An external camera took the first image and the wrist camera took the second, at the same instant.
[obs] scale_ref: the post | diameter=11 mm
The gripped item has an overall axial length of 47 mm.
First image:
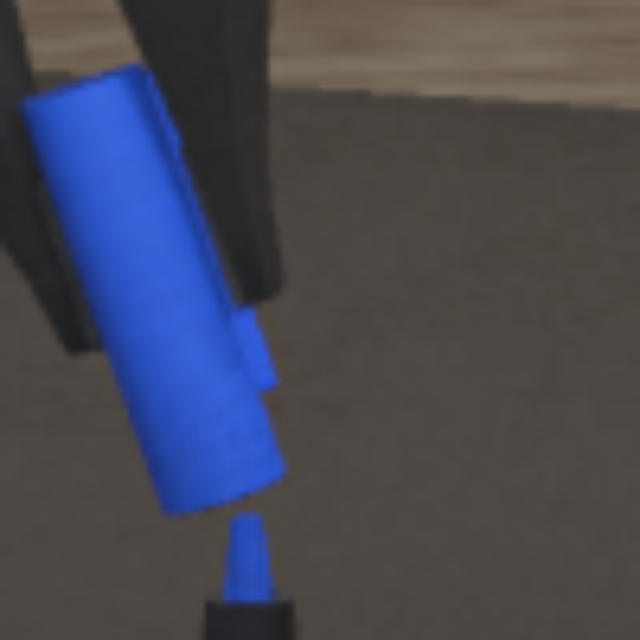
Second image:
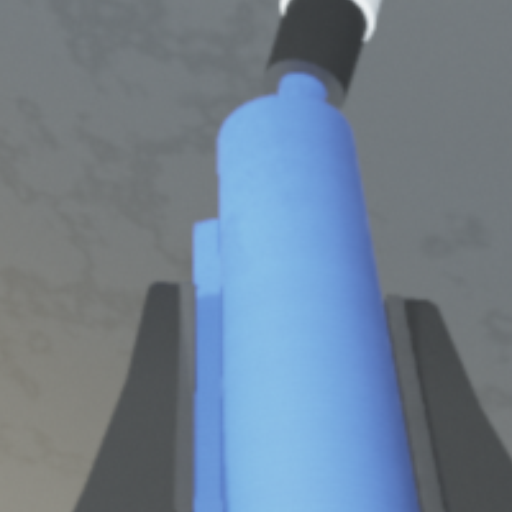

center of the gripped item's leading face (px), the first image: (225, 494)
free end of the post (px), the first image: (246, 518)
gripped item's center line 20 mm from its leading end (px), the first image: (164, 320)
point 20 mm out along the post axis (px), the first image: (242, 337)
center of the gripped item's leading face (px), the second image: (285, 141)
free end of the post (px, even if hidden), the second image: (285, 145)
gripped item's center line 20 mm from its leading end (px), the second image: (301, 312)
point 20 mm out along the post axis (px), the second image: (236, 303)
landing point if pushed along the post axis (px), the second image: (293, 116)
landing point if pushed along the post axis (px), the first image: (226, 527)

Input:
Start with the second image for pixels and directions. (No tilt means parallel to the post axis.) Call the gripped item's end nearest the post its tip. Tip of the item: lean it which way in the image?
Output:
Right

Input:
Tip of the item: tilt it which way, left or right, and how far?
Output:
16° to the right

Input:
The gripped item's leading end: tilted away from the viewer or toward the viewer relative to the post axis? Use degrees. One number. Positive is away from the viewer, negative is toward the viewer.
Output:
7

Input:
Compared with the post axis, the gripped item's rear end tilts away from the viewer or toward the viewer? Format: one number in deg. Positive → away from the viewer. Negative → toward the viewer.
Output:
-7

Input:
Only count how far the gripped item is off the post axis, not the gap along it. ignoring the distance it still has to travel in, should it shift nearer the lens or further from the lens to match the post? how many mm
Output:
further from the lens, 5.2 mm

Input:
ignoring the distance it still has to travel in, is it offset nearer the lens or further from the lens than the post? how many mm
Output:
nearer the lens, 5.2 mm

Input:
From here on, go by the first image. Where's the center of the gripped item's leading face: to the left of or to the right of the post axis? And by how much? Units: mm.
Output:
2.3 mm left

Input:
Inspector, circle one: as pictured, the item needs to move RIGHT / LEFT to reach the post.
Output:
Right
